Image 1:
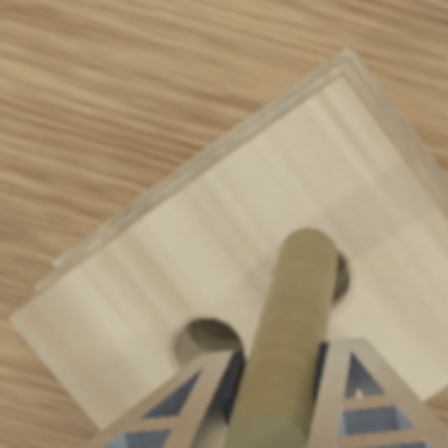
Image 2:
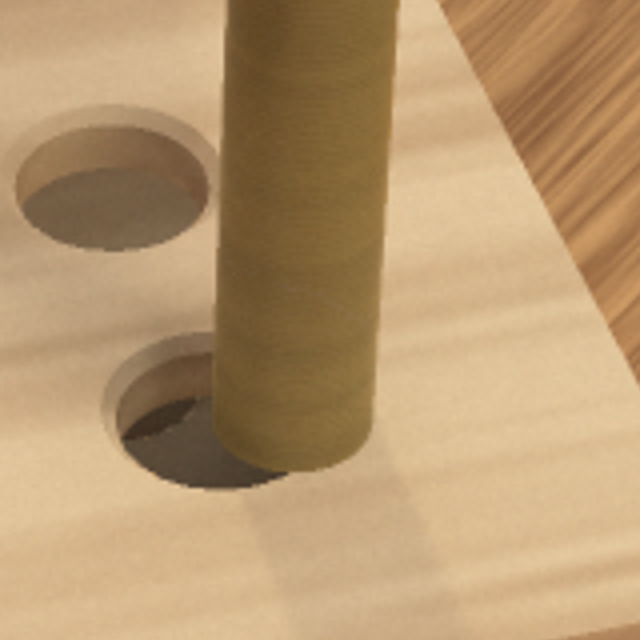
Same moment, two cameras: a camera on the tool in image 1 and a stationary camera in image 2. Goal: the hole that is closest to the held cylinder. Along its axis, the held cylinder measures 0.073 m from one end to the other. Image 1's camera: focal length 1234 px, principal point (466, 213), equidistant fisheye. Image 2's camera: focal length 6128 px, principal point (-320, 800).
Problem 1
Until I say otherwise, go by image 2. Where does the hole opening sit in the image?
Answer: (217, 409)
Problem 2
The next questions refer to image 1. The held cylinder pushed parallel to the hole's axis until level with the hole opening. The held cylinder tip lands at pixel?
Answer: (308, 256)
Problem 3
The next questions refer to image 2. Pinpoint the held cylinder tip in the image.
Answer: (292, 417)
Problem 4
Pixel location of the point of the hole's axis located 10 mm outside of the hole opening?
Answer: (221, 292)
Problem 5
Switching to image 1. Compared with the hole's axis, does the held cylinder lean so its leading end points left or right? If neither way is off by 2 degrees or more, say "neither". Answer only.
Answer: neither
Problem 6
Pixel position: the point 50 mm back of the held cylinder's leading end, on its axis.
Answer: (283, 373)
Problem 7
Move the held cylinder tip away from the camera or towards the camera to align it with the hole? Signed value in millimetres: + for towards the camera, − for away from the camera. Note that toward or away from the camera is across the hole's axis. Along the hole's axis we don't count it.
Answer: -4.5
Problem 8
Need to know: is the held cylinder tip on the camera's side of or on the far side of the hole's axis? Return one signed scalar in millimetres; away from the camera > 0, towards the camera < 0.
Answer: -4.5
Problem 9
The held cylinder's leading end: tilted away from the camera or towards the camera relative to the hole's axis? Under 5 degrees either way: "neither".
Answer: neither
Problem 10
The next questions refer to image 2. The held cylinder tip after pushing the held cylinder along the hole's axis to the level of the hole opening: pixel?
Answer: (292, 419)
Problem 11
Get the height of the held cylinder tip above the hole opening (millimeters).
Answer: 0.2 mm
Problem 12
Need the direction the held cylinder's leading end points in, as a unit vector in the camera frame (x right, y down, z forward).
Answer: [0.04, 0.69, 0.72]
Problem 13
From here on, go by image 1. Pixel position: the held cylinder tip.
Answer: (308, 256)
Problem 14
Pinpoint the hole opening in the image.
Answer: (313, 281)
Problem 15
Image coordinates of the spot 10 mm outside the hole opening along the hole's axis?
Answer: (309, 301)
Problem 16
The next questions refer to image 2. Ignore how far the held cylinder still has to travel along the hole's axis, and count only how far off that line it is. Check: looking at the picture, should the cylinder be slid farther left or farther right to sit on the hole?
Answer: Farther left
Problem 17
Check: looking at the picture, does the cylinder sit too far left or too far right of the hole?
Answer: Too far right
